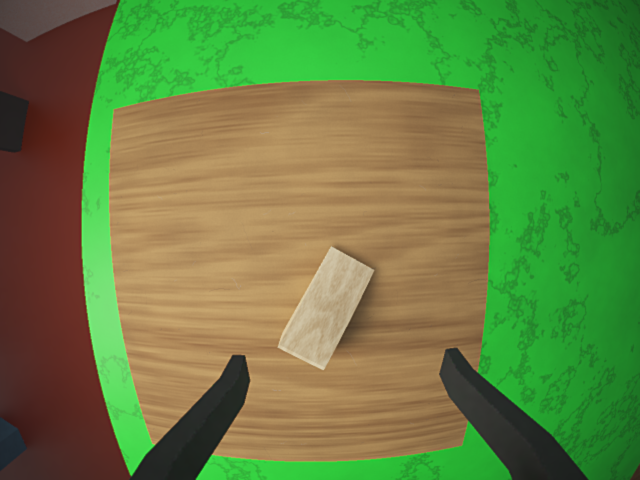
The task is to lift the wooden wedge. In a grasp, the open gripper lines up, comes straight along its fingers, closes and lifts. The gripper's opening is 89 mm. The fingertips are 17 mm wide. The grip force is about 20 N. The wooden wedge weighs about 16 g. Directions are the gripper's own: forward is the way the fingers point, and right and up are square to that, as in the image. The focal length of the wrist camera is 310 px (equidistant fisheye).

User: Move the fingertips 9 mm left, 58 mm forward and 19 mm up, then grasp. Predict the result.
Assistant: It slips out of the fingers as they lift.

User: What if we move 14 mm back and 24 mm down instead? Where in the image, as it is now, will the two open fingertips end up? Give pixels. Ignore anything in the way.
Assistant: [250, 424] and [439, 417]

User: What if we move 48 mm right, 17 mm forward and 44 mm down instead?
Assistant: [347, 403] and [488, 387]

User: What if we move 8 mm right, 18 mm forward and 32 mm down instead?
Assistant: [276, 388] and [434, 381]

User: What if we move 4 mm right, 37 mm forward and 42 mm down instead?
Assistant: [275, 378] and [417, 373]

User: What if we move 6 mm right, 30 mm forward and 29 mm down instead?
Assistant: [275, 370] and [426, 365]

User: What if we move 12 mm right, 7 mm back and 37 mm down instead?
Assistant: [280, 429] and [451, 418]

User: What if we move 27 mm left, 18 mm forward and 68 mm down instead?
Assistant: [229, 421] and [369, 424]
